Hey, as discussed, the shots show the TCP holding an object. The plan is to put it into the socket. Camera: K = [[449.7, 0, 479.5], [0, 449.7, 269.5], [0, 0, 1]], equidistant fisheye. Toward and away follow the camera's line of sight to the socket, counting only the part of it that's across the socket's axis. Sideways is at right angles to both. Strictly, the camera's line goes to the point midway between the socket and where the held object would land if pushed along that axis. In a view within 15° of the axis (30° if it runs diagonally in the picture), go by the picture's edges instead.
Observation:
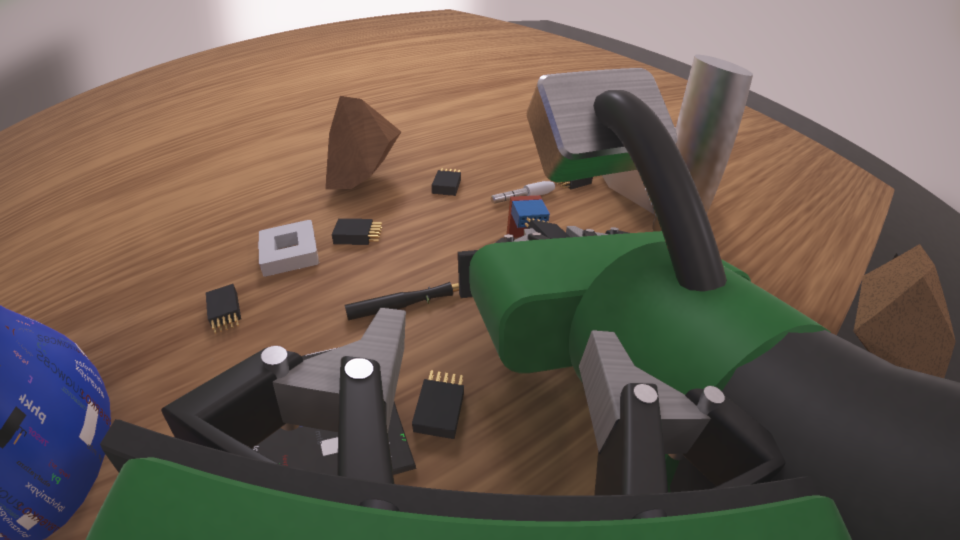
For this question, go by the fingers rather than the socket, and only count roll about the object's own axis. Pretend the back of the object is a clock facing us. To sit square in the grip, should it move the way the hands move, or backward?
It should move backward, 17°.
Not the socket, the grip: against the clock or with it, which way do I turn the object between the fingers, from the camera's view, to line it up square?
against
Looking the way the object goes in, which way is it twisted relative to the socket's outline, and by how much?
Clockwise, 18°
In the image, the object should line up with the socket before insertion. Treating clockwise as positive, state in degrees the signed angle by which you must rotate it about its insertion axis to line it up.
-18°
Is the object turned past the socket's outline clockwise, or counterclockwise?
clockwise
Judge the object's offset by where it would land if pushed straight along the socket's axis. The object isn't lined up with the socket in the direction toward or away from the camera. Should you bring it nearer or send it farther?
Farther
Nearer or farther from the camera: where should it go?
farther
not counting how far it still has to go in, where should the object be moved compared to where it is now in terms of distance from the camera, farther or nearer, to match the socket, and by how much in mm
farther, 2 mm
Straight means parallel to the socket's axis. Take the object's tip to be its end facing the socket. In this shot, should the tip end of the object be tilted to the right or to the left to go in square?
It should be tilted to the right.
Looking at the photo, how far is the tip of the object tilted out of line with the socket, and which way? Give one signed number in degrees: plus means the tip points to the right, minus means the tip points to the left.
-11°
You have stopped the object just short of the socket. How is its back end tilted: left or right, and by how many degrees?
Right, 11°
